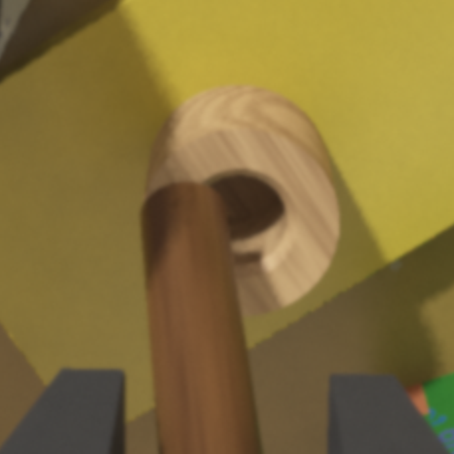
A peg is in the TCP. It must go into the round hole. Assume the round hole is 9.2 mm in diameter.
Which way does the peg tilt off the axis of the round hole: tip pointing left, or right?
left

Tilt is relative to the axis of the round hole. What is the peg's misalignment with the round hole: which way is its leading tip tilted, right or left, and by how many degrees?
Left, 6 degrees

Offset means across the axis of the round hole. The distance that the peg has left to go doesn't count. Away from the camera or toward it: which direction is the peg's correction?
Away from the camera.

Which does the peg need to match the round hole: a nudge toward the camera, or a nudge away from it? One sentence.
It needs a nudge away from the camera.

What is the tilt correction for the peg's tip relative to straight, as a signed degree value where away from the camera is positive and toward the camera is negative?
+20°

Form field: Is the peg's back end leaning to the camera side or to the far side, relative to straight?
The back end leans 20° to the far side.

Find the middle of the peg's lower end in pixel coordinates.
(183, 215)

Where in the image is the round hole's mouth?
(240, 223)

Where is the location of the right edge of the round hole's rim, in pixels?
(287, 224)

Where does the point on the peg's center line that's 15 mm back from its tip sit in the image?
(196, 333)

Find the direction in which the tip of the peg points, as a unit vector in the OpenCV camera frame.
[-0.09, -0.50, 0.86]

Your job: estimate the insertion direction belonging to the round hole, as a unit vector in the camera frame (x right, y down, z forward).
[0.01, -0.17, 0.98]

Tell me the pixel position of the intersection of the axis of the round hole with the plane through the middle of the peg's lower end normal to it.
(240, 235)

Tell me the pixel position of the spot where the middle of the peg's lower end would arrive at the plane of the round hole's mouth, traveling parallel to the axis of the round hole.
(183, 203)

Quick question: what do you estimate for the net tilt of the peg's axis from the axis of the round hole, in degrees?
21
